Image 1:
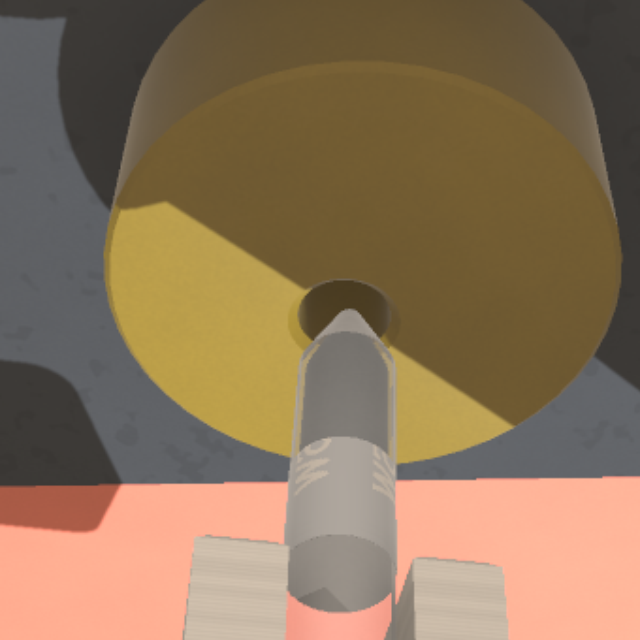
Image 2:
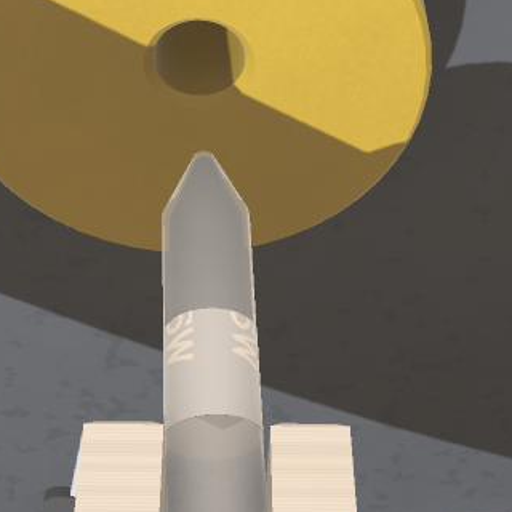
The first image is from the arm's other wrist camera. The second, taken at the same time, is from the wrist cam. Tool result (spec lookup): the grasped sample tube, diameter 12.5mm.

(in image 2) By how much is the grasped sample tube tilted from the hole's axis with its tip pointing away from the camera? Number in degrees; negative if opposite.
-5
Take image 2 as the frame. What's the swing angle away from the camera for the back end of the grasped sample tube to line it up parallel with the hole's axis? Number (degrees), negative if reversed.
-5
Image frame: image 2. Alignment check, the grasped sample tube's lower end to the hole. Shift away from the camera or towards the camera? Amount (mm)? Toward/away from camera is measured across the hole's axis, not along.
Towards, 9.3 mm
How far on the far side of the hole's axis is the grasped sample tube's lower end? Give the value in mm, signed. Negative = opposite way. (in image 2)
9.3
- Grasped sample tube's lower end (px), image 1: (349, 318)
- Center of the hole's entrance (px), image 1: (344, 322)
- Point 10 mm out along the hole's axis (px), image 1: (343, 370)
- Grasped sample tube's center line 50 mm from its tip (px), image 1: (337, 597)
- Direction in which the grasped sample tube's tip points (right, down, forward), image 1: [0.02, -0.69, 0.72]
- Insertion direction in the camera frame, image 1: [0.01, -0.75, 0.66]
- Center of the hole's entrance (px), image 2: (199, 65)
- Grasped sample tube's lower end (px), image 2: (203, 158)
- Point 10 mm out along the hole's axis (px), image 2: (198, 111)
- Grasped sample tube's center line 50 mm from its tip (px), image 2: (214, 461)
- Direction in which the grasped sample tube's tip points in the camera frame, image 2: [-0.04, -0.86, 0.51]
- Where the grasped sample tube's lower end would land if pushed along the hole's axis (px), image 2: (203, 114)
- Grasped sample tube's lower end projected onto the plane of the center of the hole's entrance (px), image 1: (350, 272)
